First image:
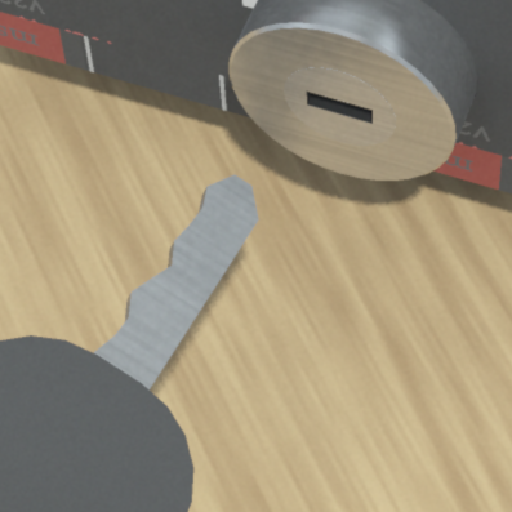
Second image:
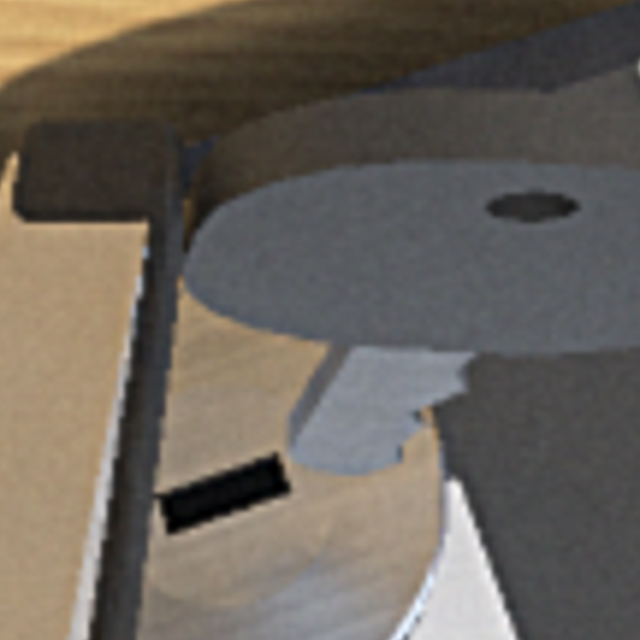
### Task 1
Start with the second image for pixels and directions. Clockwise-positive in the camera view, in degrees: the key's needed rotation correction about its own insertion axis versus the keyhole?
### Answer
-20°

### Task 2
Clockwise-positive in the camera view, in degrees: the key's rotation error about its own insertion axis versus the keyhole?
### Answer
20°

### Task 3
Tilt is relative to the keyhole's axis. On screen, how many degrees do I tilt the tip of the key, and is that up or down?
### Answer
2°, up

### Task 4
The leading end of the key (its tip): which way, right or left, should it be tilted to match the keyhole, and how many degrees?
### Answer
Right, 7°

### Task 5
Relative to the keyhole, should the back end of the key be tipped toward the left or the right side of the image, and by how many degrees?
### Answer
Toward the left side, 7 degrees

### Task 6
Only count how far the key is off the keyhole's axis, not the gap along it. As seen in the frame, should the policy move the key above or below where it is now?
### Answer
Above

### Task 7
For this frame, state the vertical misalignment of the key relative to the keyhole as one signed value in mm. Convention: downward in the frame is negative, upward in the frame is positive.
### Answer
-1 mm

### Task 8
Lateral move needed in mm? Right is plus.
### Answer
-6 mm

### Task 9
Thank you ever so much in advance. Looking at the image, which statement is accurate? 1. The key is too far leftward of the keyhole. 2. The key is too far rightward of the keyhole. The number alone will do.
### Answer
2
